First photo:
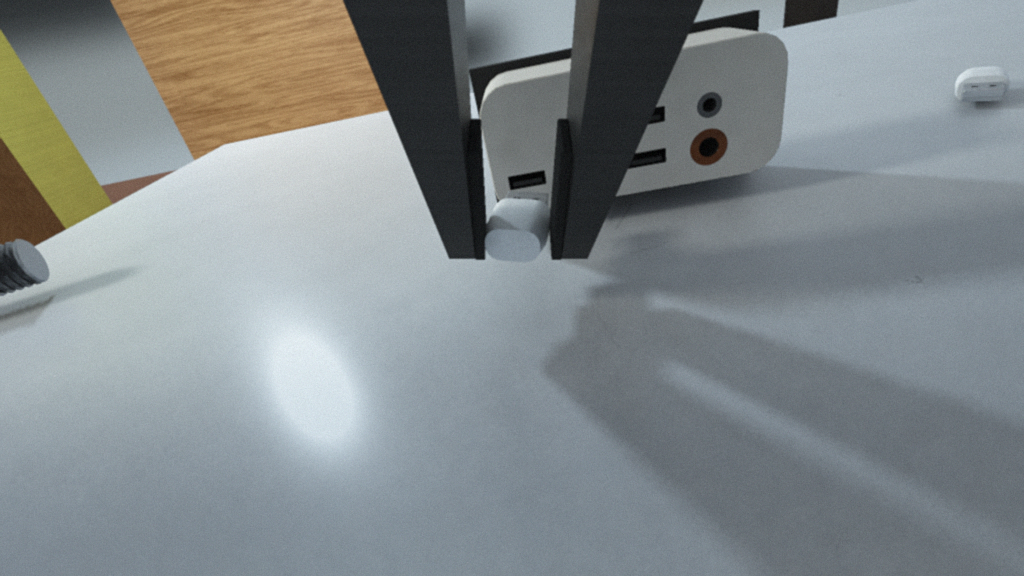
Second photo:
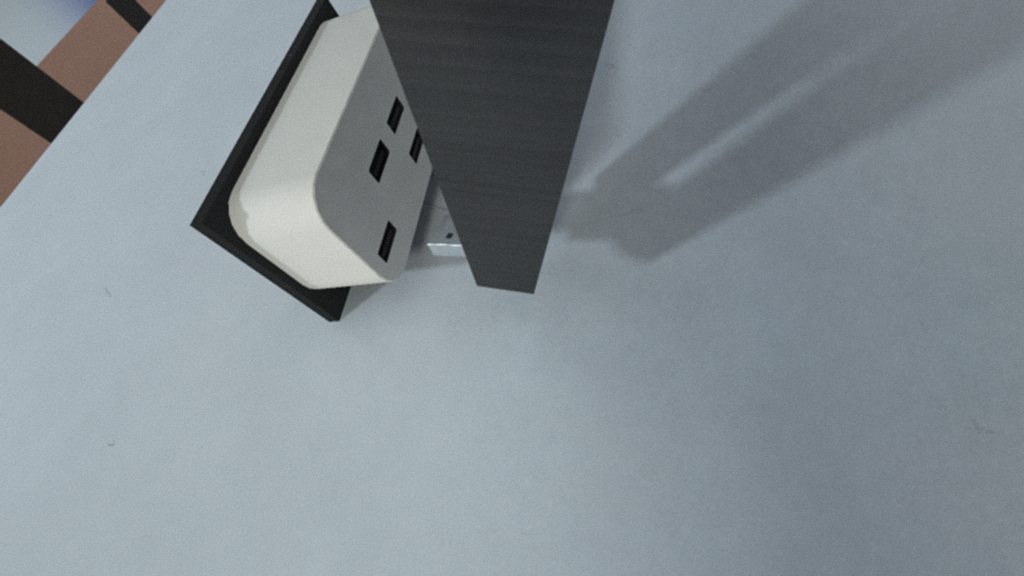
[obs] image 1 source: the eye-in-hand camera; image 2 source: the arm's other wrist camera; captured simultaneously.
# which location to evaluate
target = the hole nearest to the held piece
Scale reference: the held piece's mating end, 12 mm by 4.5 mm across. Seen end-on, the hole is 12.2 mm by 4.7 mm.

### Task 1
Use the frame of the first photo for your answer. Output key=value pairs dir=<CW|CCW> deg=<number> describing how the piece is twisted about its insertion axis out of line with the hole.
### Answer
dir=CW deg=10.7

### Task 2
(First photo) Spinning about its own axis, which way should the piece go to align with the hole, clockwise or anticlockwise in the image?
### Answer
It should go anticlockwise.

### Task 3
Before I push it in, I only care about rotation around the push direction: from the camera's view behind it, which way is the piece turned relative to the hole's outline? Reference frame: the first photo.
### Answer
Clockwise

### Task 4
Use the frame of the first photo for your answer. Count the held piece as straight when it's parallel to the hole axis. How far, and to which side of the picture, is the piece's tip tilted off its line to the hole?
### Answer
9.3° to the right

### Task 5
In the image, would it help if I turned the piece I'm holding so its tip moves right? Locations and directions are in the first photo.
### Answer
No
